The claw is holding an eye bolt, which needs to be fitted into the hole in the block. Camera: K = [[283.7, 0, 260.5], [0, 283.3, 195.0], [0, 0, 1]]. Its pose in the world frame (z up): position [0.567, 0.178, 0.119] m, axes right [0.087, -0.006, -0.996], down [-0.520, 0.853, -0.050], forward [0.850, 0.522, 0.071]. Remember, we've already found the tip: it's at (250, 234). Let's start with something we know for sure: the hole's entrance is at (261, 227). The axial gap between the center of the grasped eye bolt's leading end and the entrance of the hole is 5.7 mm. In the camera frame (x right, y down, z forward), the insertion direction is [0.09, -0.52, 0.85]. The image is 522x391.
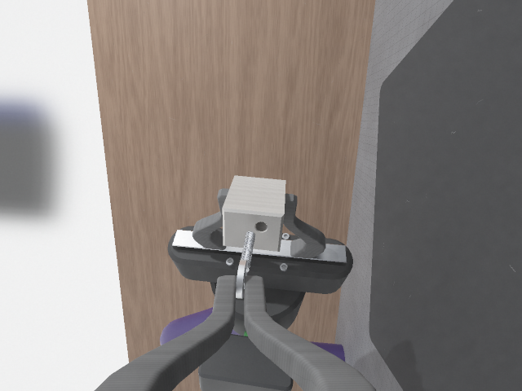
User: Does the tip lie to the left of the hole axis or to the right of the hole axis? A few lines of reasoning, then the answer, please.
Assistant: Tip at (250, 234), hole at (261, 227)
Gap along the axis ≈ 5.7 mm
Pushed straight in, it lands at (252, 226)
Its miss has a component of 8.9 px left
Scale that way ≈ 2.34 px/mm
Offset = 8.9 / 2.34 = 3.8 mm
=> Left
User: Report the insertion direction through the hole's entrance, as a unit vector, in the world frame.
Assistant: [1.00, 0.00, -0.01]
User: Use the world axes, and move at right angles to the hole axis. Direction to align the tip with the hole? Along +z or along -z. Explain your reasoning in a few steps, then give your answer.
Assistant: Move right ≈ 3.8 mm, along [-0.01, 0.14, -0.99]
Move to the far side ≈ -0.4 mm, along [0.00, 0.99, 0.14]
z: 3.8 × -0.99 + -0.4 × 0.14 = -3.8 mm
=> -z
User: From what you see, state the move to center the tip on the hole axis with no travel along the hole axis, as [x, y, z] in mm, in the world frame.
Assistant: [0.0, 0.1, -3.8]
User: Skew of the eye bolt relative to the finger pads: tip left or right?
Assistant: Right
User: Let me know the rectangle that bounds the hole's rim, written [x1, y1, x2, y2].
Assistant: [255, 222, 267, 231]
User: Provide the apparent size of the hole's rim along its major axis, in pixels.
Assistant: 12 px
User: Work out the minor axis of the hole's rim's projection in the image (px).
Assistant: 9 px
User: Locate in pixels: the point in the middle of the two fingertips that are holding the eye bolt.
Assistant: (240, 280)
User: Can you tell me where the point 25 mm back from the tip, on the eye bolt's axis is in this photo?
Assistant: (241, 282)
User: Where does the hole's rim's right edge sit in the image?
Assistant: (267, 228)
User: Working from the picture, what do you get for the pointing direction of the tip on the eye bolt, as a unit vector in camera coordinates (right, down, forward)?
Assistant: [0.09, -0.52, 0.85]
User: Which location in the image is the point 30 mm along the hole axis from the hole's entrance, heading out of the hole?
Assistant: (253, 281)
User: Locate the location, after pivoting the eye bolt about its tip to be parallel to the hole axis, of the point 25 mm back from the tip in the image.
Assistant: (241, 282)
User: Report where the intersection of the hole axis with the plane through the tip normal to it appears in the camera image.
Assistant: (260, 235)
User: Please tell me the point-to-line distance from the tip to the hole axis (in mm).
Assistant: 3.8 mm
